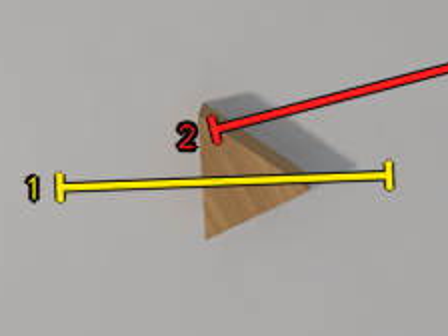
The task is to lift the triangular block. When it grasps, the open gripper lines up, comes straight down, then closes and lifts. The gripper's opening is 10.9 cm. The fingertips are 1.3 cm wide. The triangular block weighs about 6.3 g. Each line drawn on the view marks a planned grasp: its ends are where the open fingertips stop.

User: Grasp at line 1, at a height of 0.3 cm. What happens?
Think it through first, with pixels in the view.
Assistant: Open fingertips: [60, 187] and [389, 175]
Way in: clear.
The fingers overlap it by 1.2 cm from their tips.
Width at the pads: 3.3 cm
Once gripped, the pads press on it head-on.
Weight: about 6.3 g
Center of mass: [239, 175], 0.6 cm horizontally from the middle of where it's gripped
The pads can hold that.
Answer: It's held firmly, and lifts cleanly.
